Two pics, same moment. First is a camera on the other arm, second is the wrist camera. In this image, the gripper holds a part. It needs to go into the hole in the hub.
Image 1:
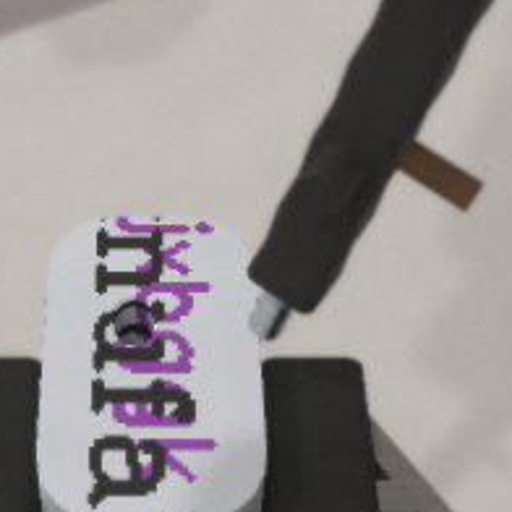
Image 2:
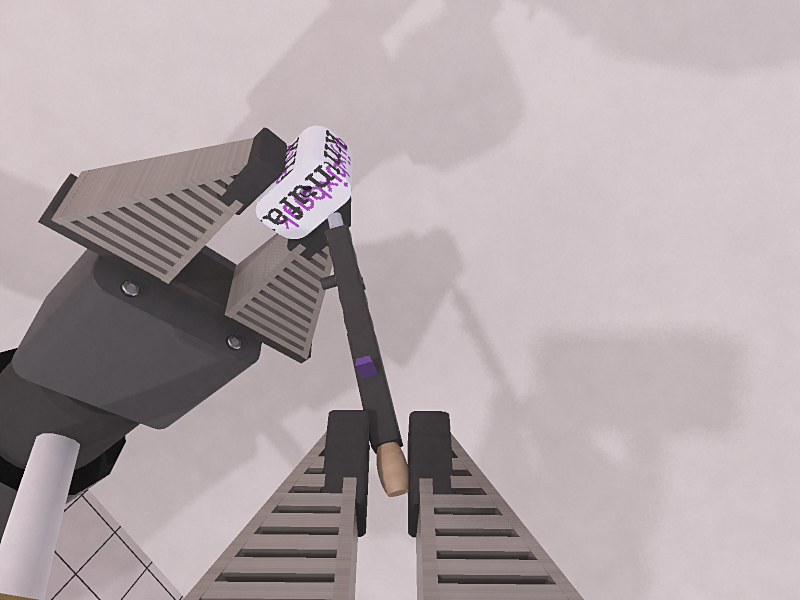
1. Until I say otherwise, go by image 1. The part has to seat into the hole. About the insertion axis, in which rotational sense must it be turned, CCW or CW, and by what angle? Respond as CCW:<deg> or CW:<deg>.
CCW:33.1
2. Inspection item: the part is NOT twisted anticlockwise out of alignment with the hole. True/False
True
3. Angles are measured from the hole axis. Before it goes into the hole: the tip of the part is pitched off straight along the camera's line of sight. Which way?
Toward the lens
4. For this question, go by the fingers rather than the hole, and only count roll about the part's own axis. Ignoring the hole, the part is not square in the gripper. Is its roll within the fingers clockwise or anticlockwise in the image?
Anticlockwise
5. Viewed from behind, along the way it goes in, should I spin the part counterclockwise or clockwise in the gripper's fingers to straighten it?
clockwise
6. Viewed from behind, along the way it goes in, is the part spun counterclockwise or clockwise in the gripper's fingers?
counterclockwise
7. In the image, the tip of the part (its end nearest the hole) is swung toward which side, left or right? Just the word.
left
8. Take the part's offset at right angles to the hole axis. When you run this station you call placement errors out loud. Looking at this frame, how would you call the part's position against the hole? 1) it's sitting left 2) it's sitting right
2
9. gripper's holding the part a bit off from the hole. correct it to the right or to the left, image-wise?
to the left
